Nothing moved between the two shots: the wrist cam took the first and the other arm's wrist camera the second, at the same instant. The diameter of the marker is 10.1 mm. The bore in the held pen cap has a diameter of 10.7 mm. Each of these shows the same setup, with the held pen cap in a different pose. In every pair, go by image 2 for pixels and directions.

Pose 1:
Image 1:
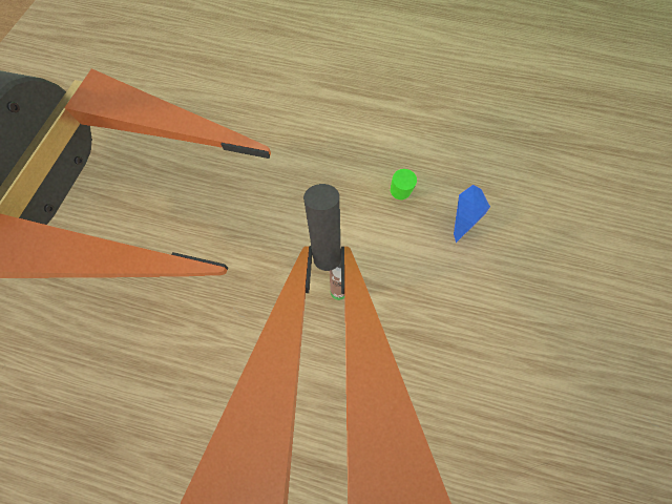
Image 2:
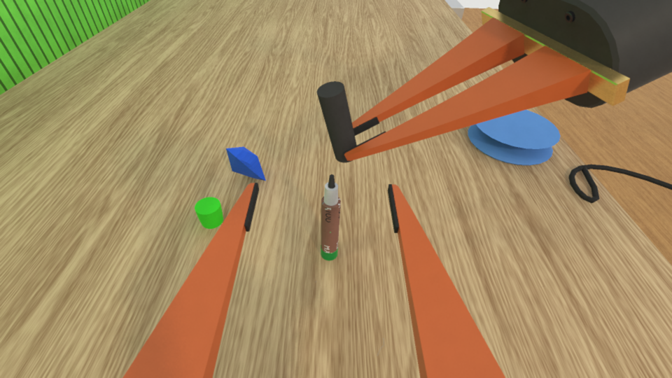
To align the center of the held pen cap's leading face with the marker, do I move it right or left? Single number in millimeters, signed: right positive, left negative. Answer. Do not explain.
-9
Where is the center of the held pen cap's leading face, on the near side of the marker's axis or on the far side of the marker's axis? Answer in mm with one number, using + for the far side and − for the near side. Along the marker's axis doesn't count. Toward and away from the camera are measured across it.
-5
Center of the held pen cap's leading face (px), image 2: (346, 154)
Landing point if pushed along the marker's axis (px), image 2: (344, 181)

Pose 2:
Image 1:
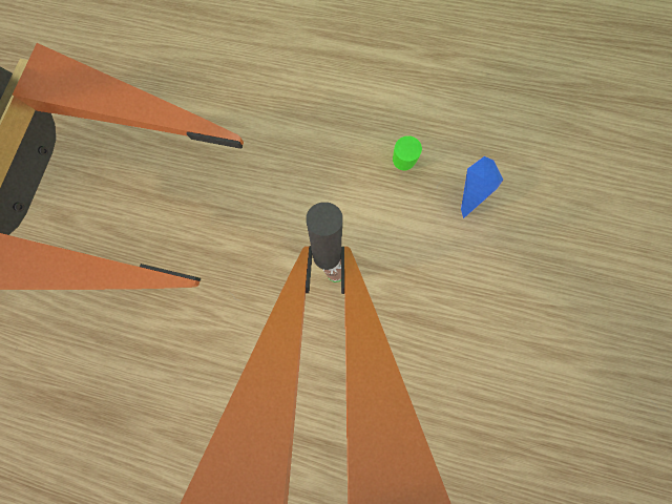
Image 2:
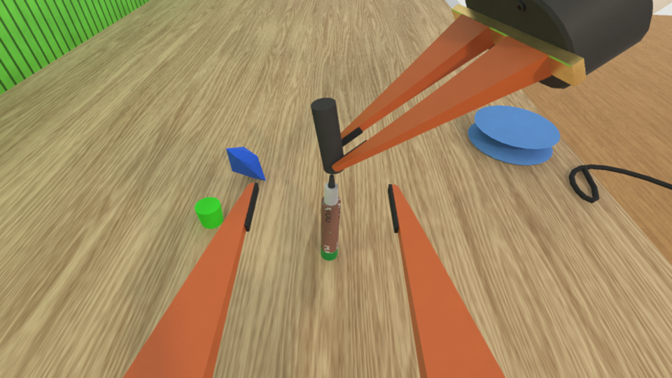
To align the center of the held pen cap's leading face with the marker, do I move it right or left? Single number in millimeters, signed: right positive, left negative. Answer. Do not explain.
-2
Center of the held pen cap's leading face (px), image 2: (334, 167)
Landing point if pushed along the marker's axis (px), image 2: (334, 175)

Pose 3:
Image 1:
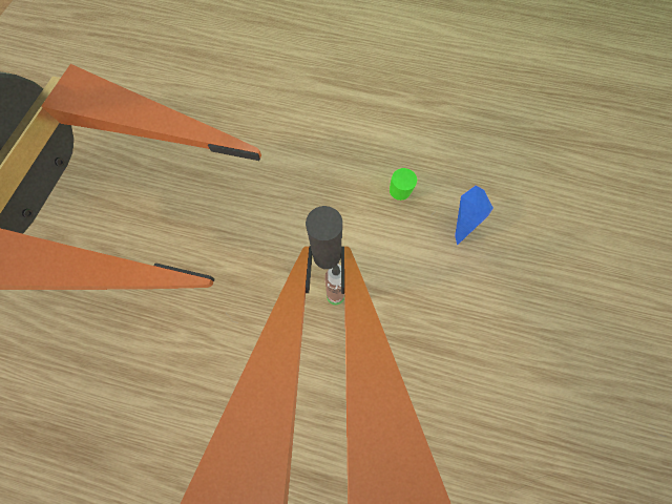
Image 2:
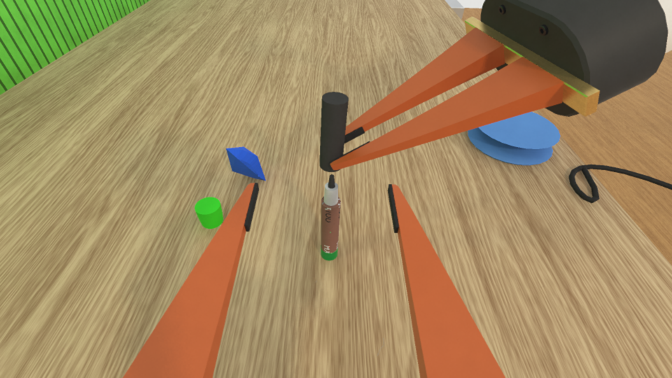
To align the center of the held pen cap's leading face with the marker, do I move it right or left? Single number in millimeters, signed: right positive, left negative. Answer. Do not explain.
1
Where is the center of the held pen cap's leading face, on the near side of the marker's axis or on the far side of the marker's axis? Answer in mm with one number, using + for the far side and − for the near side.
-5
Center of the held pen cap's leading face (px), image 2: (330, 165)
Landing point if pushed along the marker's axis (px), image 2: (330, 181)
